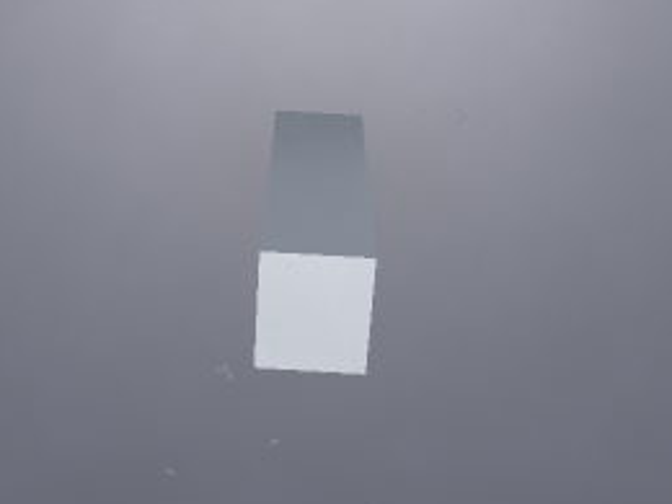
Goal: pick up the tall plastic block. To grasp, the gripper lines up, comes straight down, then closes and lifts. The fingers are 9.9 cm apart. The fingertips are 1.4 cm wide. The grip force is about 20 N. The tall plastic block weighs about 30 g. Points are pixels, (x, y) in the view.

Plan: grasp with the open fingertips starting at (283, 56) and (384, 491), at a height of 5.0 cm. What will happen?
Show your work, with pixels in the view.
Way in: clear.
The fingers overlap it by 2.1 cm from their tips.
Width at the pads: 2.7 cm
Once gripped, the pads press on it head-on.
Weight: about 30 g
Center of mass: (314, 225), 0.4 cm horizontally from the middle of where it's gripped
The pads can hold that.
Answer: It's held firmly, and lifts cleanly.
